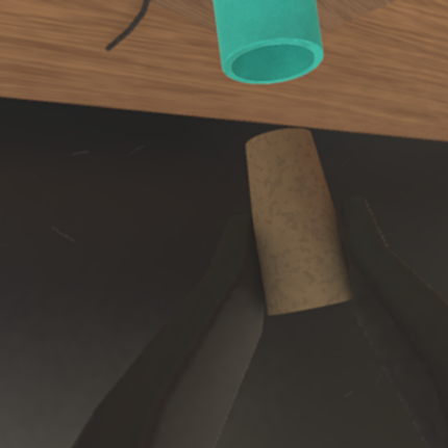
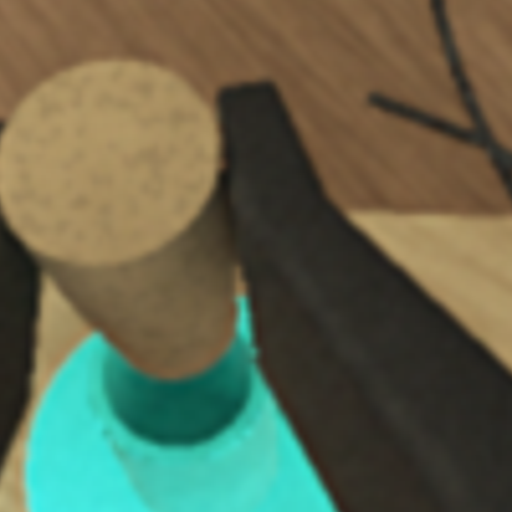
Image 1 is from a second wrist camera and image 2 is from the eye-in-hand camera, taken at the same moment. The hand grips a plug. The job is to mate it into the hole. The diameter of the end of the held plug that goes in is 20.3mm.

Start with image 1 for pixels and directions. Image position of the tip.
[278, 139]
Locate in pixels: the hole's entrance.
[273, 64]
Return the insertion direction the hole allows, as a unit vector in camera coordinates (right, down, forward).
[-0.14, -0.99, 0.07]
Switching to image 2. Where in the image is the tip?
[173, 314]
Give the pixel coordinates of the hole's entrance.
[177, 373]
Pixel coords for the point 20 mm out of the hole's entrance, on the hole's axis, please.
[162, 321]
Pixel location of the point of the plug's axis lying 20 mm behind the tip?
[144, 250]
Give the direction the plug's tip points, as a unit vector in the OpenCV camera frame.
[0.20, 0.43, 0.88]
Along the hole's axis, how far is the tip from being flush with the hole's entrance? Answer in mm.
19 mm
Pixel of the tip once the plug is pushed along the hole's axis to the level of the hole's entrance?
[186, 363]
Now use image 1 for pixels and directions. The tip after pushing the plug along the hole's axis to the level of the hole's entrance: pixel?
[268, 67]
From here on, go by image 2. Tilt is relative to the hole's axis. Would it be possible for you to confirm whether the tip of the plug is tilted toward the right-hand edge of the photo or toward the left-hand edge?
It is tilted toward the right-hand edge.
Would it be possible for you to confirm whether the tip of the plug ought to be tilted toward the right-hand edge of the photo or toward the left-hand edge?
It ought to be tilted toward the left-hand edge.
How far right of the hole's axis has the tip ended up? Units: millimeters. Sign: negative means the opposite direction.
2
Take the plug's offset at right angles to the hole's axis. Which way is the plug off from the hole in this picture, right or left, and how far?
Right, 2 mm
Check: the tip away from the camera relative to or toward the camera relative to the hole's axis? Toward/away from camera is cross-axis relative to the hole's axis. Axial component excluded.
Away
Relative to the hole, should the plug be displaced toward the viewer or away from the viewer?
Toward the viewer
